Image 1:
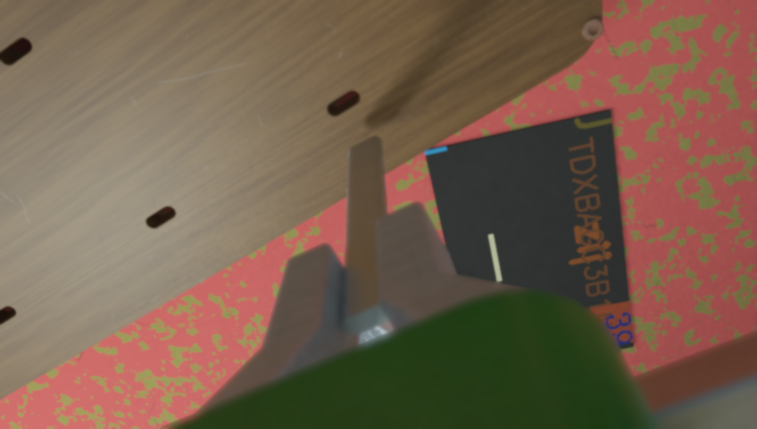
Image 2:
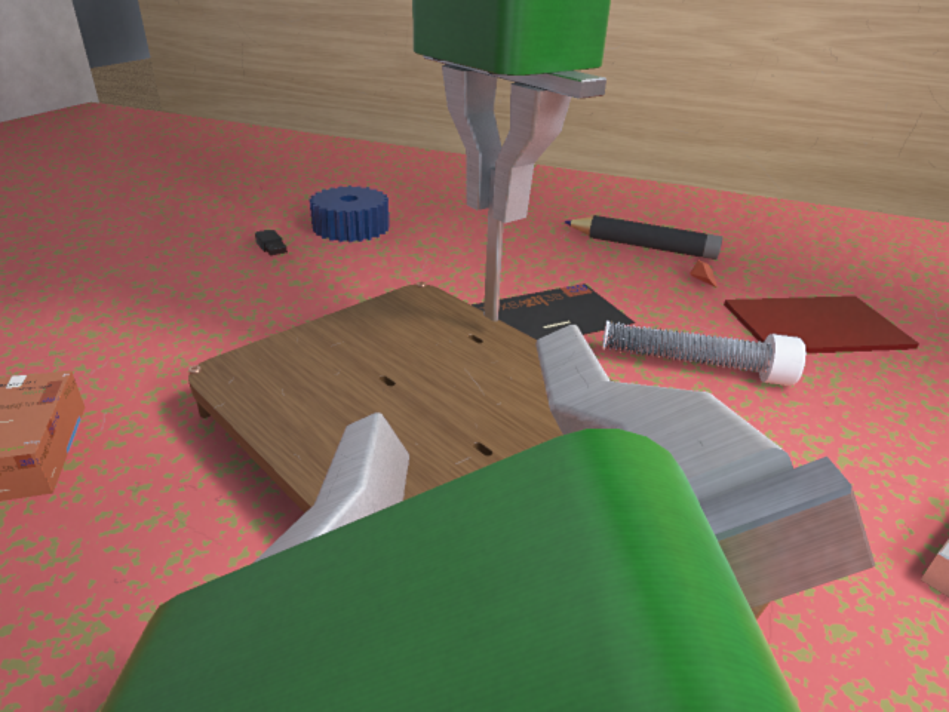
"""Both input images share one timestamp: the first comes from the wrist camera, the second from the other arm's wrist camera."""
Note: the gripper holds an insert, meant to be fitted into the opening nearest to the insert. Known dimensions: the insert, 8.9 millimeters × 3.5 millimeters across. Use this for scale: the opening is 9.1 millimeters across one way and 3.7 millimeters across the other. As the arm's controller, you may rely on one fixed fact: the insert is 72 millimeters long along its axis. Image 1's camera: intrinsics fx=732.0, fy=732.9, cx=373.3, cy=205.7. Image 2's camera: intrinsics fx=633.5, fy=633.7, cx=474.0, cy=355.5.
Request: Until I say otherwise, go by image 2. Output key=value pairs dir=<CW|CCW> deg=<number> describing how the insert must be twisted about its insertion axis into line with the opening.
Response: dir=CCW deg=6

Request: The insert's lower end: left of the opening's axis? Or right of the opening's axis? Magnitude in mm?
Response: 6.8 mm right

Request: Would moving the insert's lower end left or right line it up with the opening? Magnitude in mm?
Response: 6.8 mm left

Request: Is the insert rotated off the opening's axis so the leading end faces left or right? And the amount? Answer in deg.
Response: 1° right

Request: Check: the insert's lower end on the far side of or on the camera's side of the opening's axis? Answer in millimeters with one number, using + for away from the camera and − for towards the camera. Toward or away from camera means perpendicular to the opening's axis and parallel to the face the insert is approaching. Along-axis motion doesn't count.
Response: 7.2

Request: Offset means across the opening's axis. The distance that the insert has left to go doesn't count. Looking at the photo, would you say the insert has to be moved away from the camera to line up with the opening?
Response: No
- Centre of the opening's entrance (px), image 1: (343, 103)
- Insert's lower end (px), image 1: (365, 147)
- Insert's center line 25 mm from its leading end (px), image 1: (366, 191)
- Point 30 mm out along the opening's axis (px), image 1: (339, 149)
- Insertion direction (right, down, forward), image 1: [-0.01, -0.45, 0.89]
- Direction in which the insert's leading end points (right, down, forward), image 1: [-0.02, -0.45, 0.90]
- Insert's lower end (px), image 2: (490, 317)
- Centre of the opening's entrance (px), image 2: (475, 338)
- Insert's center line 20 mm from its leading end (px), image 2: (492, 279)
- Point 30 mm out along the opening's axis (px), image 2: (478, 283)
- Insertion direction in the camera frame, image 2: [-0.04, 0.84, 0.55]
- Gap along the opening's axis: 8.3 mm
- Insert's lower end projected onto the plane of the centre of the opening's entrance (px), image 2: (489, 332)
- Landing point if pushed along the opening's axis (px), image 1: (365, 135)
